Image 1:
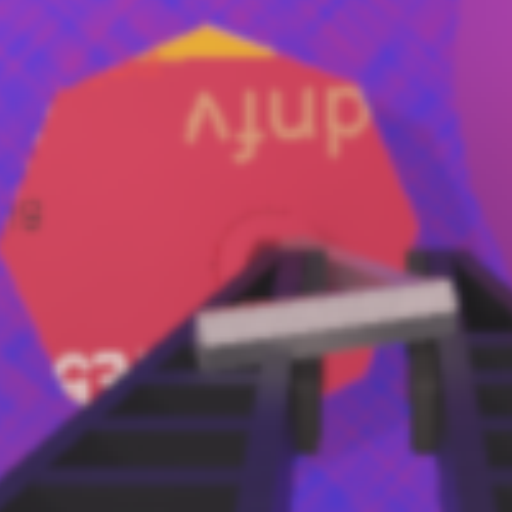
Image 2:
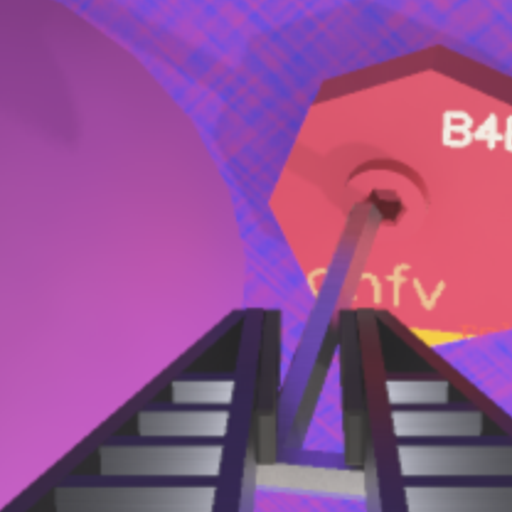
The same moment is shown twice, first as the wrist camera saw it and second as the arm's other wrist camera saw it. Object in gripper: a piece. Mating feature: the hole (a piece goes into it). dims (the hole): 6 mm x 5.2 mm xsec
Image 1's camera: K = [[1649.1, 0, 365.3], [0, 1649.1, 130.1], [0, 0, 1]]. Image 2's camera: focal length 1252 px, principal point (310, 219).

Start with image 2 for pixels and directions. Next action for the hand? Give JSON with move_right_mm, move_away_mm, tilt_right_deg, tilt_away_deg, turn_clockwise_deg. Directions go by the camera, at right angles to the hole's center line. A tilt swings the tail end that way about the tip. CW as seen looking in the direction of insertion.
{"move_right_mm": 2.0, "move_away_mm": -1.7, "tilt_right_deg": 1, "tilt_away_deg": -2, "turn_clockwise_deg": 4}
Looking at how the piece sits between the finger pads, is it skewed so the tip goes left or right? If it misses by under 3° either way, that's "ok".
Right
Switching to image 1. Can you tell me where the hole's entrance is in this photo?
(272, 266)
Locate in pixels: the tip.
(294, 256)
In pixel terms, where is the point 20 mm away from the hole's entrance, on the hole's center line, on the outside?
(305, 290)
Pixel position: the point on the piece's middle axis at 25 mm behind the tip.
(344, 278)
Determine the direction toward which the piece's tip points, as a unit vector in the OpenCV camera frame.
[-0.24, -0.01, 0.97]
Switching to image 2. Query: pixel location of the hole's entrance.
(382, 207)
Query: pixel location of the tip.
(365, 214)
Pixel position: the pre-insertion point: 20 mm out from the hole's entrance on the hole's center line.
(356, 287)
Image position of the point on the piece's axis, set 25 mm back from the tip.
(326, 321)
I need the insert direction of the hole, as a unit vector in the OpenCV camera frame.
[0.22, -0.53, 0.82]
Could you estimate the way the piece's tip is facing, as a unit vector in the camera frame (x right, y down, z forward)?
[0.24, -0.55, 0.80]
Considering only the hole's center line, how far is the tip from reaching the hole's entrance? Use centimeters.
0.07 cm
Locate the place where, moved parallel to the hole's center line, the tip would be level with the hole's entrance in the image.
(366, 211)
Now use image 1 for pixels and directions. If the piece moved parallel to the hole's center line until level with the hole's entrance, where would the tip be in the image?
(293, 255)
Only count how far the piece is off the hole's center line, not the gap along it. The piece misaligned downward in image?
No
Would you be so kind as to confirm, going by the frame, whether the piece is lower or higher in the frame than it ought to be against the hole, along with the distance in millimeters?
Higher, 1.2 mm
